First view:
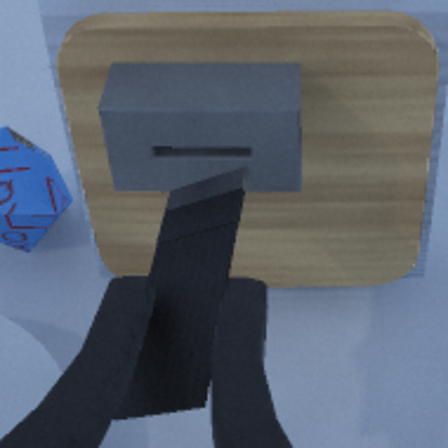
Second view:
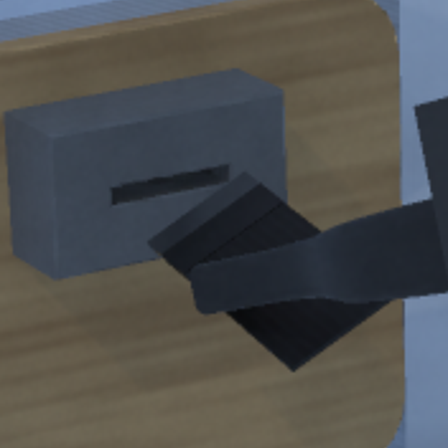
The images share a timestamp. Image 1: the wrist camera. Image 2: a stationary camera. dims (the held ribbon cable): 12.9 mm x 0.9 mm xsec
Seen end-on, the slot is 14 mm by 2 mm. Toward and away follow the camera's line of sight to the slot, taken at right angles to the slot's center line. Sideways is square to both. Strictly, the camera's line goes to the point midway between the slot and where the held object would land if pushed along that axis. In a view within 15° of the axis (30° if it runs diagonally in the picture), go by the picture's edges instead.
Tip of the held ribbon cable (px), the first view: (208, 180)
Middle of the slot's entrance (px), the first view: (202, 153)
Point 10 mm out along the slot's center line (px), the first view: (195, 202)
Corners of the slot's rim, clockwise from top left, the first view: (152, 148), (250, 148), (251, 158), (154, 158)
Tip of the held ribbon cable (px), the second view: (197, 209)
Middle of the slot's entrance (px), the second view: (171, 185)
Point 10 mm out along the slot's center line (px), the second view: (216, 209)
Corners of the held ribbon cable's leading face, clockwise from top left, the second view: (146, 241), (245, 170), (248, 177), (150, 248)
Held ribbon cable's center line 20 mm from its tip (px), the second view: (274, 273)
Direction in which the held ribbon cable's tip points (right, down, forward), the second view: [-0.35, -0.41, 0.84]
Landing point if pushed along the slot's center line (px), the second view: (181, 200)
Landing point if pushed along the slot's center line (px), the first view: (210, 163)
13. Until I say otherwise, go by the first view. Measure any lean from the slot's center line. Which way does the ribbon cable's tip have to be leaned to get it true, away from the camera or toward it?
Away
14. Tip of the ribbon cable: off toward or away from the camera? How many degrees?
Toward, 4°
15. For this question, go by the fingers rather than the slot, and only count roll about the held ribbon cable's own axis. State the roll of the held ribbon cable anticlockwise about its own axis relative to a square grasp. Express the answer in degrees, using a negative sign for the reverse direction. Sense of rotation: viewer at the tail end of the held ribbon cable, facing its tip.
29
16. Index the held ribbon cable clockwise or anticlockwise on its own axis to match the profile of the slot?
Clockwise
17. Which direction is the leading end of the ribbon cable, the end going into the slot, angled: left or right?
right
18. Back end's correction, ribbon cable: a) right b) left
a
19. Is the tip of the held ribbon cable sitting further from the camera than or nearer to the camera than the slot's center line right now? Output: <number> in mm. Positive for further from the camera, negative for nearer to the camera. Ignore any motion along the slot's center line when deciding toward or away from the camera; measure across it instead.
1.7
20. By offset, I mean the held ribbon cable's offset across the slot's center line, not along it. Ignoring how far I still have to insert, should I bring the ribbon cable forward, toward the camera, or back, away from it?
I should bring it forward.
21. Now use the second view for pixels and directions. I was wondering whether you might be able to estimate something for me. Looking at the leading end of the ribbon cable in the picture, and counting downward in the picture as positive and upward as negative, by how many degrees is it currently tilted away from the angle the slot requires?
-6°
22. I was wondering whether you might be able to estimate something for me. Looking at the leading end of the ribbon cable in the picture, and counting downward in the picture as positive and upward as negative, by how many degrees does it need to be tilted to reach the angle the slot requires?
+6°
